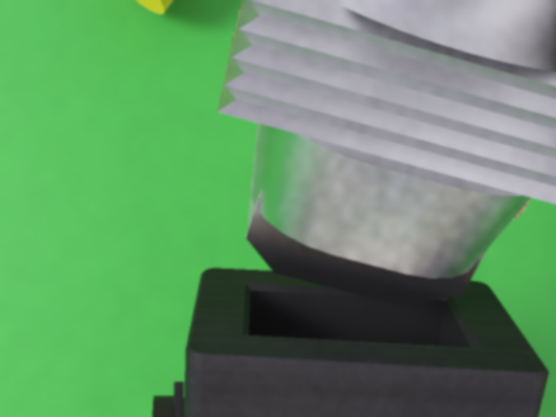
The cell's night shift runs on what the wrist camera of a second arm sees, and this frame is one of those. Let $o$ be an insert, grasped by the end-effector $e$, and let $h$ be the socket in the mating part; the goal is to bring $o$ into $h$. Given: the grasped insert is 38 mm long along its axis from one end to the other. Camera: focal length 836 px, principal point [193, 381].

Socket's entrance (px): [354, 313]
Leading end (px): [337, 267]
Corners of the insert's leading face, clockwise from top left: [276, 231], [395, 262], [402, 306], [273, 273]
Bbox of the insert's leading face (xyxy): [273, 231, 402, 306]
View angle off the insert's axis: 61 degrees
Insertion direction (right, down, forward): [-0.03, 0.89, 0.45]
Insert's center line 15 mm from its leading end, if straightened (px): [352, 128]
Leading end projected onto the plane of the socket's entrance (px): [333, 307]

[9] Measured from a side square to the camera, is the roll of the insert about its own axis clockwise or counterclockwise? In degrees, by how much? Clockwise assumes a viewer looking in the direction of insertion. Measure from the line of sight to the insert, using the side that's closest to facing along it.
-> 13 degrees counterclockwise

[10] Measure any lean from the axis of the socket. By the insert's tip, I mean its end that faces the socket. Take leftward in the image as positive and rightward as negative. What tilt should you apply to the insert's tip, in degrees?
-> -14°

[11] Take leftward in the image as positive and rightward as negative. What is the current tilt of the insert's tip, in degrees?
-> 14°

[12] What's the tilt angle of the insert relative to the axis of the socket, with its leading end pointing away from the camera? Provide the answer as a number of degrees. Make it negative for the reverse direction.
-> 12

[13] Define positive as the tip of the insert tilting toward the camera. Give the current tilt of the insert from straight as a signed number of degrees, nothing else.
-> -12

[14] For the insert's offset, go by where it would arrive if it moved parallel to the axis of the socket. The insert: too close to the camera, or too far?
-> Too far

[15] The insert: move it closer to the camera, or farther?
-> Closer

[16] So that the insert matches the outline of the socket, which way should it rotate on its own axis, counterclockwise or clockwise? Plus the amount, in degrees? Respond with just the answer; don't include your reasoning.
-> 0 degrees
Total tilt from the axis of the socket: 19 degrees
